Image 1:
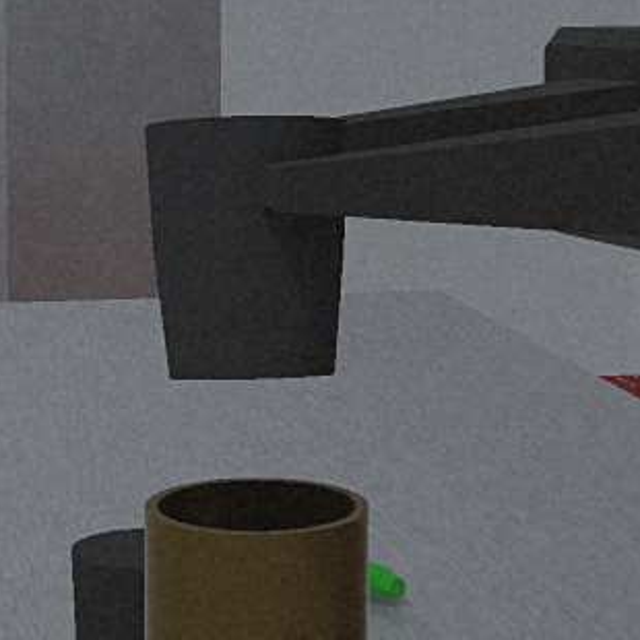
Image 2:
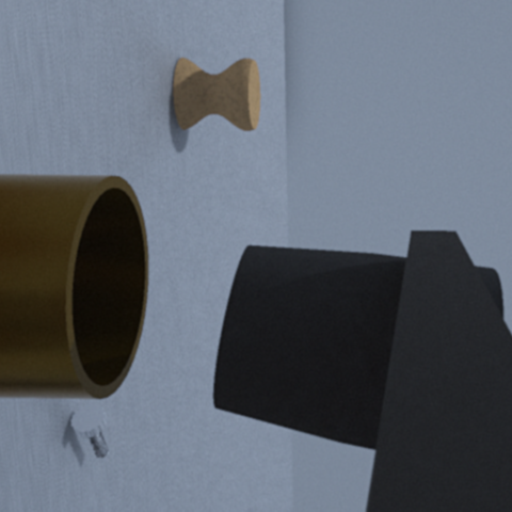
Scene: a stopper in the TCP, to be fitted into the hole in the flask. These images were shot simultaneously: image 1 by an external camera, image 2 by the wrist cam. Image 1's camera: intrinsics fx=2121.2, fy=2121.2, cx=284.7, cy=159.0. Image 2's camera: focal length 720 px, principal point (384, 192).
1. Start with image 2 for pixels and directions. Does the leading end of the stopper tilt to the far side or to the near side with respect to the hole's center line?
near side
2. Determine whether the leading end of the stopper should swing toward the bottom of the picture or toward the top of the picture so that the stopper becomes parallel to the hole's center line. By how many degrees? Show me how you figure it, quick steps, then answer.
Leading end at (234, 325)
20 mm back along its center line: (349, 344)
If it were straight, that would be at (351, 326)
The difference has a component of 17.9 px toward the bottom of the picture
At about 5.94 px/mm, that's 17.9 / 5.94 = 3.0 mm
Its back end leans asin(3.0 / 20) = 9° that way, so its leading end points toward the top of the picture
Answer: 9 degrees down
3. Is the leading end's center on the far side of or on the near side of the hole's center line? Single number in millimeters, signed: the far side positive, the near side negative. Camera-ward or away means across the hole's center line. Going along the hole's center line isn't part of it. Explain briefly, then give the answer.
Image 2: leading end at (234, 325), hole at (113, 285)
Image 1: leading end at (252, 376), hole at (256, 504)
Let g be the gap along the axis, d the offset away from image 2's camera, and s the offset downward in image 2
s ≈ 6.5 mm
In image 2 it looks 19.7 mm out along the axis: 0.94 g + 0.34 d - 0.01 s = 19.7
In image 1 it looks -0.8 mm across the axis (right is positive): -0.98 d + 0.21 s = -0.8
Solving: g = 20.2 mm, d = 2.2 mm
Answer: 2.2
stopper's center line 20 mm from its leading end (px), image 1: (249, 257)
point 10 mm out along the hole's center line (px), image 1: (256, 445)
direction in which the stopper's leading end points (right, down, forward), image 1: [0.03, 1.00, -0.07]
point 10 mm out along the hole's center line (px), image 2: (172, 285)
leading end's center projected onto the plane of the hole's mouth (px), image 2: (115, 323)
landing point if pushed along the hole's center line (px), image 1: (252, 494)
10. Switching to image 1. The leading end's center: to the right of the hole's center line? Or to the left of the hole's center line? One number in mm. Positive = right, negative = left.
-0.8
